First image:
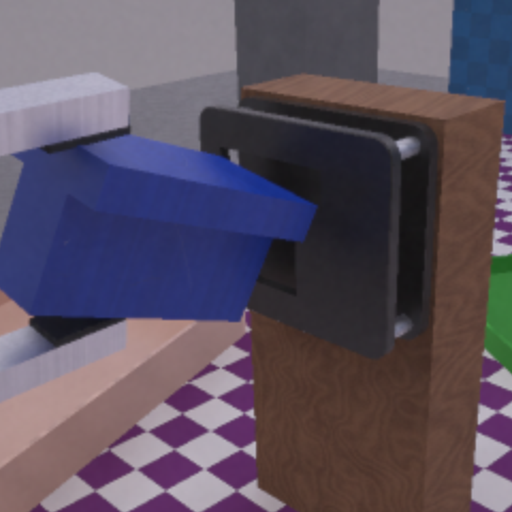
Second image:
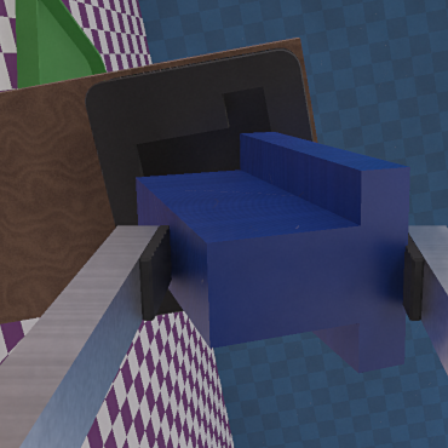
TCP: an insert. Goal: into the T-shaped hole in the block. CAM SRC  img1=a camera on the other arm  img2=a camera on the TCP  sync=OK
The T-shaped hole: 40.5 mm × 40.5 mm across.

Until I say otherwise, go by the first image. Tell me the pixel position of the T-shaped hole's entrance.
(269, 224)

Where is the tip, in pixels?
(242, 245)

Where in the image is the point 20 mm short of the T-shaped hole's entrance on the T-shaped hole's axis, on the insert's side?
(220, 243)

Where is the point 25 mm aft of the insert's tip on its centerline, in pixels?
(176, 236)

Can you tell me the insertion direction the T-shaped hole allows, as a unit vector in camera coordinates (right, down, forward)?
[0.72, -0.31, 0.62]

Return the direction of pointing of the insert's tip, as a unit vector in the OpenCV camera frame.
[0.66, 0.04, 0.75]

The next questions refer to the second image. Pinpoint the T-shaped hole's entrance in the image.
(208, 166)

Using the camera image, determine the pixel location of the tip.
(209, 205)

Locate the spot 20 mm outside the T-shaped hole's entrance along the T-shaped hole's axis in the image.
(199, 181)

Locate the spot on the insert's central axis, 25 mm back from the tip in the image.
(237, 226)

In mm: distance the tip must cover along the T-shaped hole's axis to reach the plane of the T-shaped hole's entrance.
18 mm

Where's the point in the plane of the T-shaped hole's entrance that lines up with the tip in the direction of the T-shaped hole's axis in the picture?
(215, 190)

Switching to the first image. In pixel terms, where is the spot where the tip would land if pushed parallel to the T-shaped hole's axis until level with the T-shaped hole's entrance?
(287, 227)

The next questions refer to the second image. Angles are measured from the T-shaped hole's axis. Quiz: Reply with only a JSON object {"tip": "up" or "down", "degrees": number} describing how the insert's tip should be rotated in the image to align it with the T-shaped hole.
{"tip": "up", "degrees": 3}

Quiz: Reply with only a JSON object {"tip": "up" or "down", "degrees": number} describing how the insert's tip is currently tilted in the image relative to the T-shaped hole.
{"tip": "down", "degrees": 3}

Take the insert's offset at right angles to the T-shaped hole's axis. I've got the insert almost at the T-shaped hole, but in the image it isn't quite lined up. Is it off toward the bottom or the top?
bottom

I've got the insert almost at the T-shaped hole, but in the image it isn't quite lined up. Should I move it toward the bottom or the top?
top

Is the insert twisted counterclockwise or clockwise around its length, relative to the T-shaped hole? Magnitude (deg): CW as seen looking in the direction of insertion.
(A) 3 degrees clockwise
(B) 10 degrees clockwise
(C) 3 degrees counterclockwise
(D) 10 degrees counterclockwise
B

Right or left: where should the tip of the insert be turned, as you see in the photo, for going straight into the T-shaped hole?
right

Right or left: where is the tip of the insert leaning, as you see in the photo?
left

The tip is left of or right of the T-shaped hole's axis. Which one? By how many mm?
2 mm right

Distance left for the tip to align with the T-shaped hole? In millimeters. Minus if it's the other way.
2

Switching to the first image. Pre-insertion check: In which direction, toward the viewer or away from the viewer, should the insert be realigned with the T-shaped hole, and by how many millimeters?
Away from the viewer, 7 mm

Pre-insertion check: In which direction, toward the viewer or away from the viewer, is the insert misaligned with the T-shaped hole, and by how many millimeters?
Toward the viewer, 7 mm
